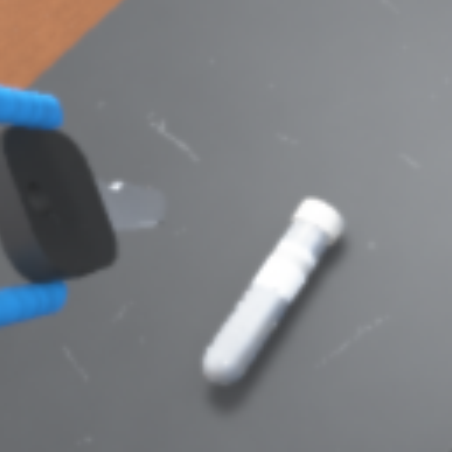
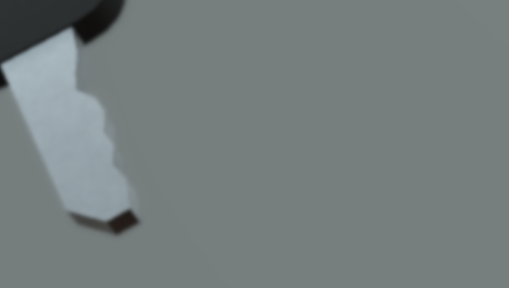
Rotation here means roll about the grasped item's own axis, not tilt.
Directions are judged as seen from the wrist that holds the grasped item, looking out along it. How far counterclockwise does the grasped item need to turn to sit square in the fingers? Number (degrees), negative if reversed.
-19
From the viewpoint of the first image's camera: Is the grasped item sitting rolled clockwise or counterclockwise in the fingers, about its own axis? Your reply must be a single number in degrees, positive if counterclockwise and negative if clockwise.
19
